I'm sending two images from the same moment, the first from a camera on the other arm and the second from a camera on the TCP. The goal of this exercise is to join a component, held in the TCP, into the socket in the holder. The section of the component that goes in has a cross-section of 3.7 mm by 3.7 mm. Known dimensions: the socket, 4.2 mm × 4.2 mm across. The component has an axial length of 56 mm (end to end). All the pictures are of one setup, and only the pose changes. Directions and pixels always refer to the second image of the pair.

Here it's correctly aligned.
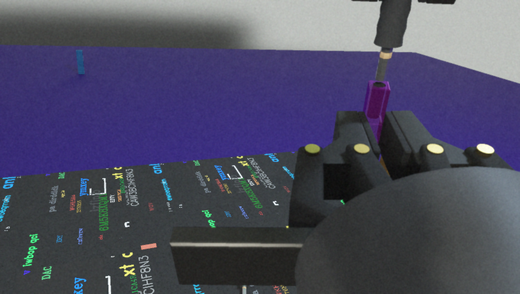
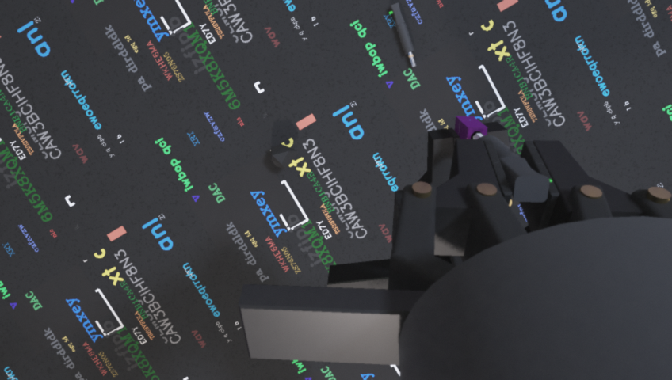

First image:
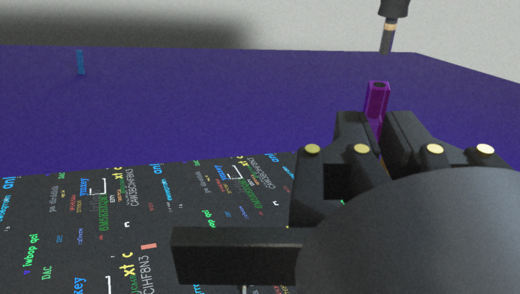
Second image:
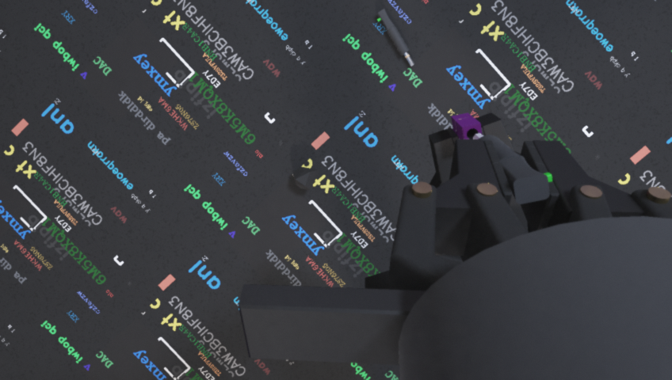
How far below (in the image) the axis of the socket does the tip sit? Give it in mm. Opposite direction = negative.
-0.8
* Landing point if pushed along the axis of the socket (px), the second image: (471, 131)
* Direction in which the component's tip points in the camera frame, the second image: [0.07, -0.32, 0.95]
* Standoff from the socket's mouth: 11.4 mm
